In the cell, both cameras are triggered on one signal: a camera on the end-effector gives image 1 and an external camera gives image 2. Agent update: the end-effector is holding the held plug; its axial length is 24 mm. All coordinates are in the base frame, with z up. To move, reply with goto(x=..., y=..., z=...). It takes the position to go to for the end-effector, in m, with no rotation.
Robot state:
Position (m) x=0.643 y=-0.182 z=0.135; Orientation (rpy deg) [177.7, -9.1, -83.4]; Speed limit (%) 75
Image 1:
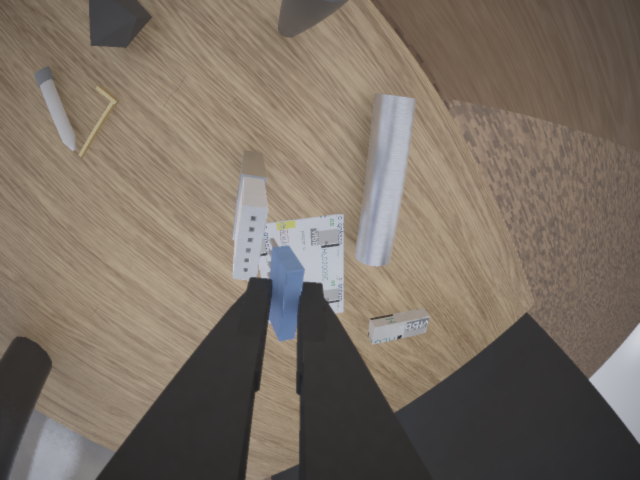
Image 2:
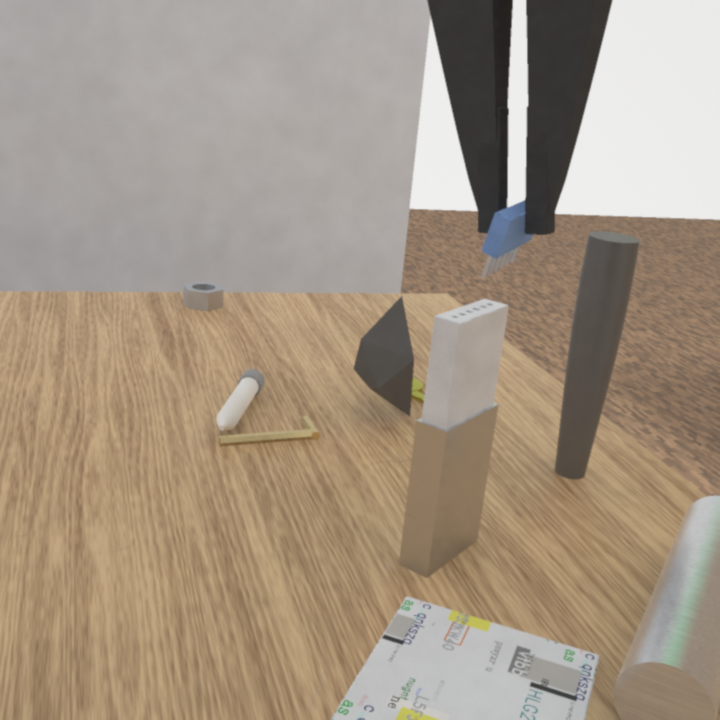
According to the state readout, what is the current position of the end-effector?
x=0.643 y=-0.182 z=0.135
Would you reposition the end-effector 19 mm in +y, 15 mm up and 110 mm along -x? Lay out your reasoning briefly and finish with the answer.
Now at x=0.643 y=-0.182 z=0.135
Move by x=-0.110 y=0.019 z=0.015
x: 0.643 - 0.110 = 0.533
y: -0.182 + 0.019 = -0.163
z: 0.135 + 0.015 = 0.150
Final answer: goto(x=0.533, y=-0.163, z=0.150)
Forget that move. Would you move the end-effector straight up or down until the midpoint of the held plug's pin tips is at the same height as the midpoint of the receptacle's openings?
goto(x=0.643, y=-0.182, z=0.118)
